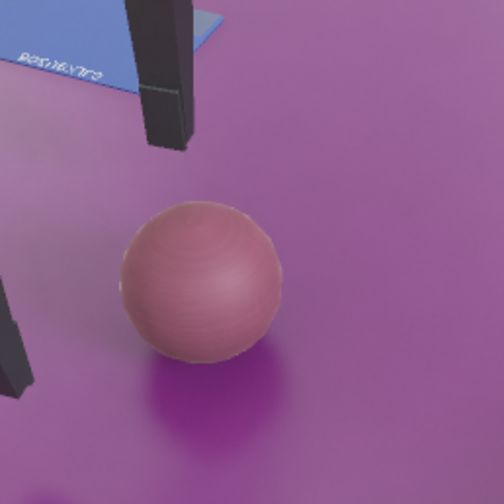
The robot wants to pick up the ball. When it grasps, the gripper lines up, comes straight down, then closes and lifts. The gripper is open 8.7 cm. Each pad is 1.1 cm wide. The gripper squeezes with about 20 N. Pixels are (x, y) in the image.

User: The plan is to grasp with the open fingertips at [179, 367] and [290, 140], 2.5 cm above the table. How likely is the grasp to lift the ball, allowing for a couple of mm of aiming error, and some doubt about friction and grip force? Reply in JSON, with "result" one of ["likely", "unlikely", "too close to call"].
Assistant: {"result": "too close to call"}
